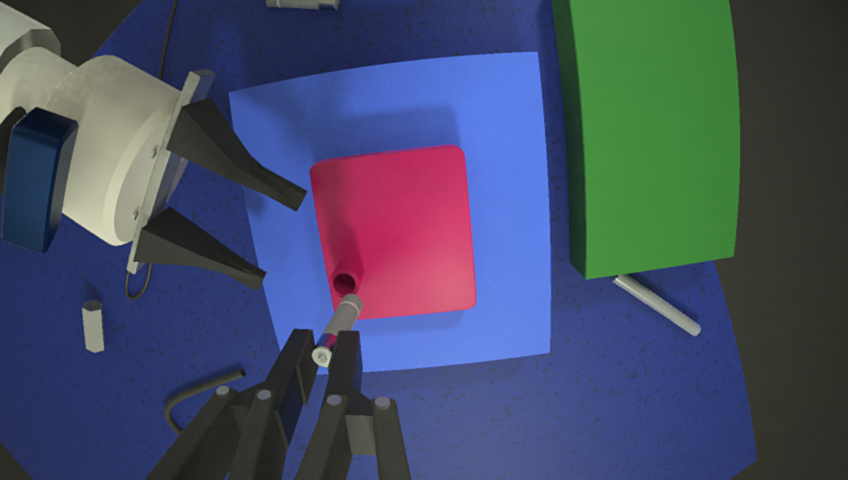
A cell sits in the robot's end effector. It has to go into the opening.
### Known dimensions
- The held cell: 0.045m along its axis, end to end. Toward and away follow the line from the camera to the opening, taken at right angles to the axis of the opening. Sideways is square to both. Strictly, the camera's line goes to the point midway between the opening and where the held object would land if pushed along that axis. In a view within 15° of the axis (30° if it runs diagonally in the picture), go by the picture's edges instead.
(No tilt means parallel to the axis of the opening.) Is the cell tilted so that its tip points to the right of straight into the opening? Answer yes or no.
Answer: yes

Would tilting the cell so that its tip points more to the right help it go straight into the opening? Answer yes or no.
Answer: no

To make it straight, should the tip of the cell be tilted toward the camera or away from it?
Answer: The tip should be tilted 8° away from the camera.

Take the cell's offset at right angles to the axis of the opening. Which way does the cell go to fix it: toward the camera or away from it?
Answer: Toward the camera, 7.2 mm.

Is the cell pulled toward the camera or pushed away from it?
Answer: pushed

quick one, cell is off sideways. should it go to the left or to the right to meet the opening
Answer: to the left

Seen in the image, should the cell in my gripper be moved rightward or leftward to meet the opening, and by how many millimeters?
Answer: Leftward, 7.3 mm

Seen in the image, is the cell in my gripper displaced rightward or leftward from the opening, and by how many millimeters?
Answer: Rightward, 7.3 mm
